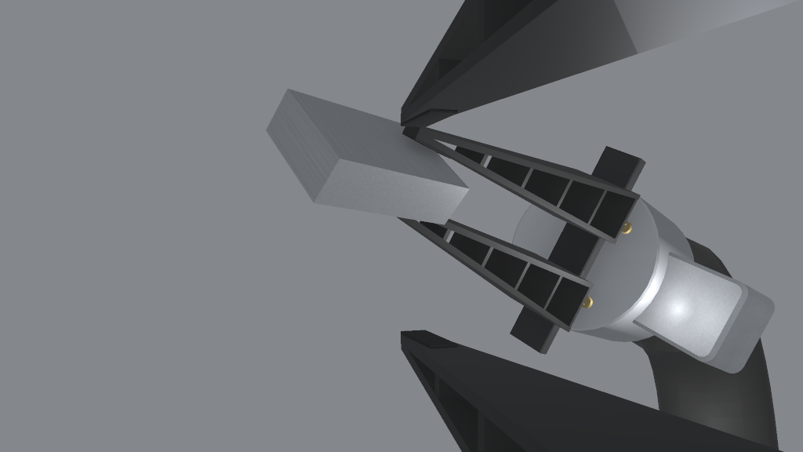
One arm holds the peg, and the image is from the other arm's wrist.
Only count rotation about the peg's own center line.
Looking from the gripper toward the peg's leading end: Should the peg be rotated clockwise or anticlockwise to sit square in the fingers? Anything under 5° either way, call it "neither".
Clockwise
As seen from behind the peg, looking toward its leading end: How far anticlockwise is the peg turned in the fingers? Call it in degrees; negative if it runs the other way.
18.0
